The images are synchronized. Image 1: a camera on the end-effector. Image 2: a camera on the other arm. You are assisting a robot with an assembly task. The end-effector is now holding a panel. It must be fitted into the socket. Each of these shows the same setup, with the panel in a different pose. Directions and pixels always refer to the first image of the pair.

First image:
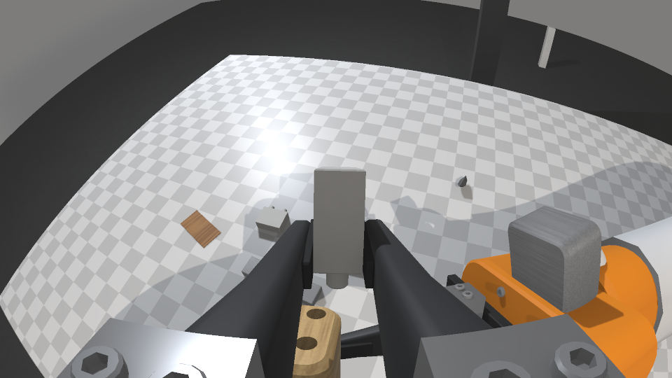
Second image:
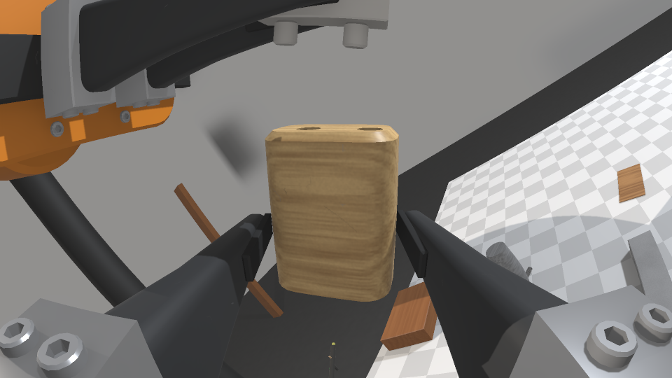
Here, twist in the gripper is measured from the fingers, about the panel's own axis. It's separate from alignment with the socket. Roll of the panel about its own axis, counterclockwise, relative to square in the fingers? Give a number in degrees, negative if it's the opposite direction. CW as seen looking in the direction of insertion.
0
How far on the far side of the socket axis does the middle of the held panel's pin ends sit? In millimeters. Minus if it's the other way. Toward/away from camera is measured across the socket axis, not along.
-4
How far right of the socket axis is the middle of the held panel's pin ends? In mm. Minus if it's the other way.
8
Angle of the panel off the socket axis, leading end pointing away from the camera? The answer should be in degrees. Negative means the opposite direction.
-6
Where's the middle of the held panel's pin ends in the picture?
[337, 274]
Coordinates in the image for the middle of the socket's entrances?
[311, 327]
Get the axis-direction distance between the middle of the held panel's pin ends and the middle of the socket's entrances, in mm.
22 mm

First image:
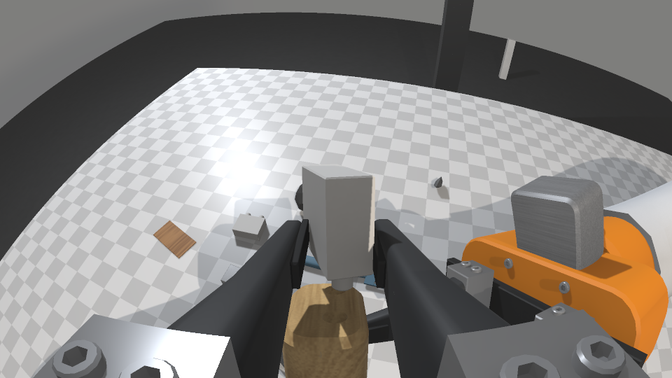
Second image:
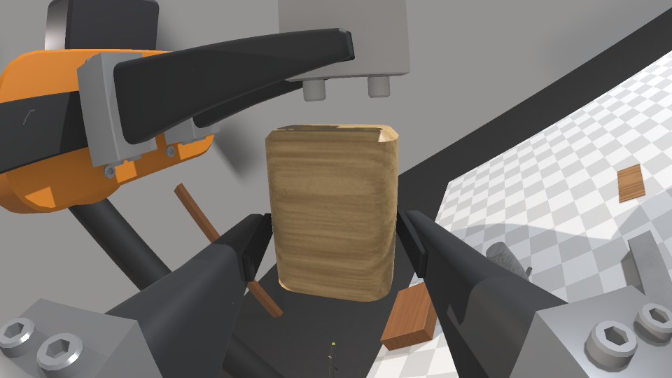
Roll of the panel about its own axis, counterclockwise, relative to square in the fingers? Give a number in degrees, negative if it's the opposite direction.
16
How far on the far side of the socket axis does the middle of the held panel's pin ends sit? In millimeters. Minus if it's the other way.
3
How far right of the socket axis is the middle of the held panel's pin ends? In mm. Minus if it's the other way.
0
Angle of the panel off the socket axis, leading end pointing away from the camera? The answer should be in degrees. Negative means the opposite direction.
2
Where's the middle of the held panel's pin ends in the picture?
[334, 274]
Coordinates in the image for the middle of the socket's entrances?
[335, 302]
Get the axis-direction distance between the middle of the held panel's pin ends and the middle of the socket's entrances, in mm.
8 mm

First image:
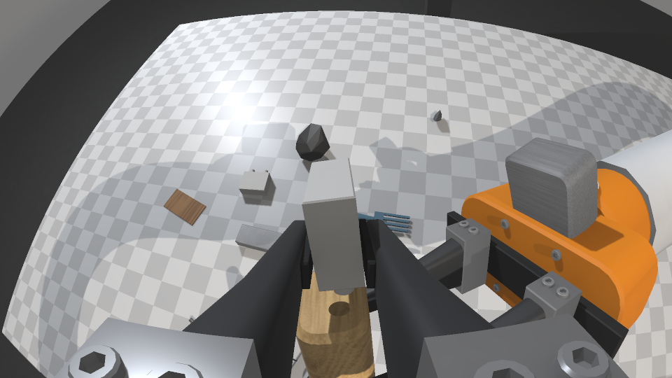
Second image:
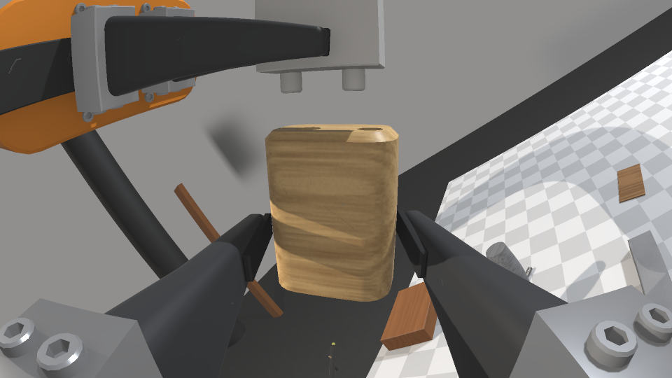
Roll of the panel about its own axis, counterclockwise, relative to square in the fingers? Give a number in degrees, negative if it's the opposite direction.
0
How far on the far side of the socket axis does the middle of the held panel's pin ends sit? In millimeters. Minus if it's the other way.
-4
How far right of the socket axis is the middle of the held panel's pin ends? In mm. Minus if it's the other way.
2
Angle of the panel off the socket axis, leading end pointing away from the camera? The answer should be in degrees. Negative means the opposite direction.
0
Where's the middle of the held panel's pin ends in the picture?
[343, 272]
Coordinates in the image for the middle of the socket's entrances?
[339, 291]
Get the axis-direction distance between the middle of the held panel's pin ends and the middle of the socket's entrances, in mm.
10 mm

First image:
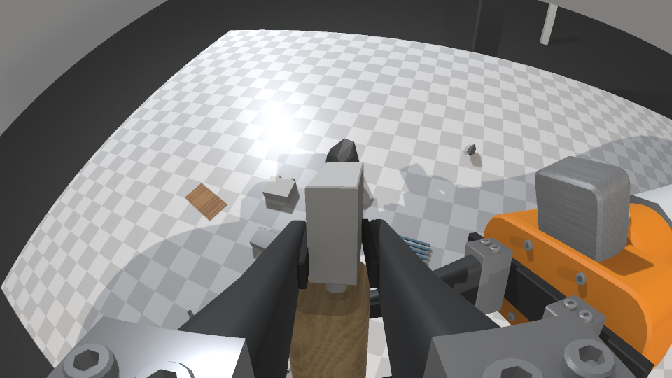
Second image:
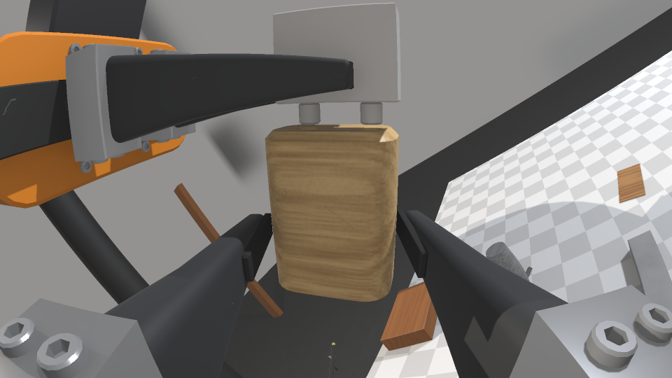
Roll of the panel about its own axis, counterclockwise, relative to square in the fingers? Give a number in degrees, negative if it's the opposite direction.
-7
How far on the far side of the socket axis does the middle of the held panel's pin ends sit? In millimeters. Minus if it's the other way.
0
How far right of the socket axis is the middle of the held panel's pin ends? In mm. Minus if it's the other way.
0
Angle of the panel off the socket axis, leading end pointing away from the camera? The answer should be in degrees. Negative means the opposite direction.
0
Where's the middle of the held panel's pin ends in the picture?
[340, 273]
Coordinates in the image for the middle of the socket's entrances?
[340, 278]
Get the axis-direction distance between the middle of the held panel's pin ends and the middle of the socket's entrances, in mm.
1 mm

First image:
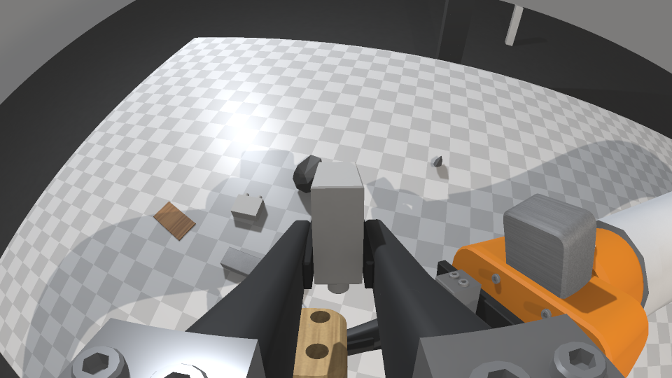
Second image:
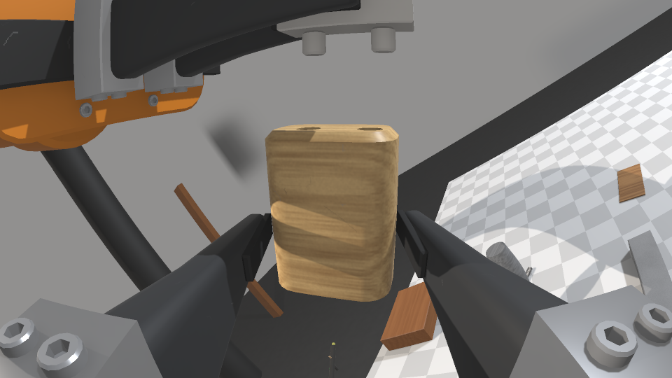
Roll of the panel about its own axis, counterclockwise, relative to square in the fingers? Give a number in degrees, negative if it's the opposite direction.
0
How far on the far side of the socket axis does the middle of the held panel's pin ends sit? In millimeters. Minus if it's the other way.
4
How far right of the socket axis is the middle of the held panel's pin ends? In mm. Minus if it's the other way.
7
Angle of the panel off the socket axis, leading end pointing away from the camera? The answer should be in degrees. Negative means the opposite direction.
0
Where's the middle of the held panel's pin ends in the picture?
[338, 273]
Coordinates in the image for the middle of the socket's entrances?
[318, 332]
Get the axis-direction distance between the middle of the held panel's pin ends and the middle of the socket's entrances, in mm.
20 mm

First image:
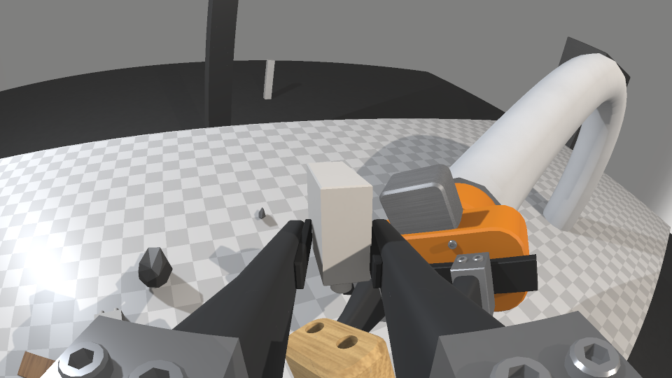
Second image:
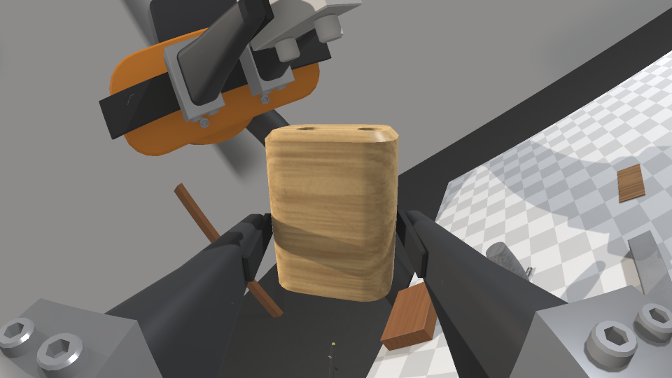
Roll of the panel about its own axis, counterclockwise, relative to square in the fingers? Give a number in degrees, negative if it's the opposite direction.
11
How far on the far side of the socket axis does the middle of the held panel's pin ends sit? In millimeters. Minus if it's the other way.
-2
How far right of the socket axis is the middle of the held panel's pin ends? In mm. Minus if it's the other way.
8
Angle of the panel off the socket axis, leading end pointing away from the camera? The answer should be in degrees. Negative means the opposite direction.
10
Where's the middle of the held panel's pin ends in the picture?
[335, 273]
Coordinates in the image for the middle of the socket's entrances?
[329, 334]
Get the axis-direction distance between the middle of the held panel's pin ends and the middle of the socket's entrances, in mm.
21 mm
